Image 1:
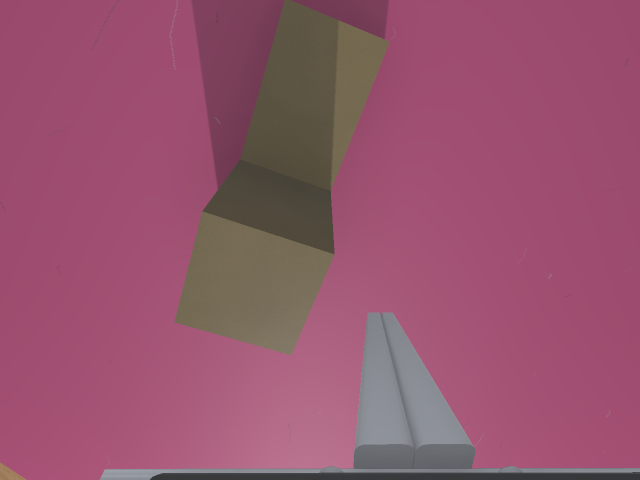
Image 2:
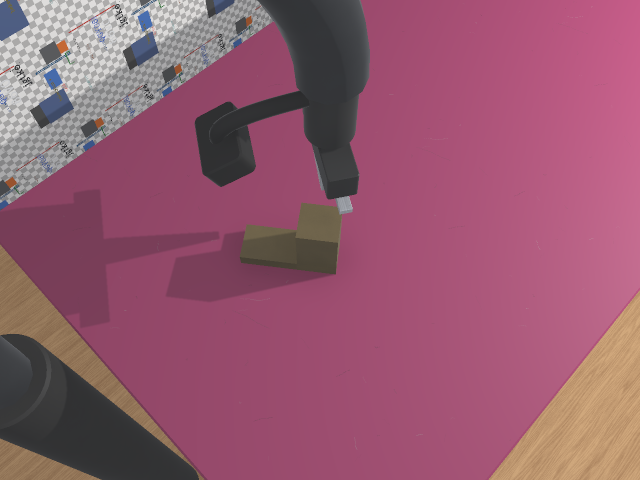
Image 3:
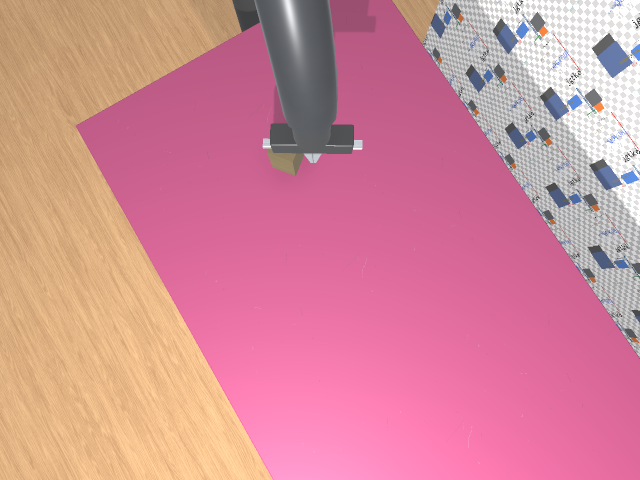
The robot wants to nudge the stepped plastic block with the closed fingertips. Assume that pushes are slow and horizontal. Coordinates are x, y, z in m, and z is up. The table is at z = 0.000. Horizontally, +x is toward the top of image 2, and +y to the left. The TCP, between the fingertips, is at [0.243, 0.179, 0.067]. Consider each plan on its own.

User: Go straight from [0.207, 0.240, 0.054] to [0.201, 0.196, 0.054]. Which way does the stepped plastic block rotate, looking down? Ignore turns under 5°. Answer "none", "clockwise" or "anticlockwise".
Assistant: none

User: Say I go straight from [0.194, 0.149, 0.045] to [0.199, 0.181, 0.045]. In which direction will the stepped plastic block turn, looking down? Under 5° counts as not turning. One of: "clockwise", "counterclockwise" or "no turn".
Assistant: no turn
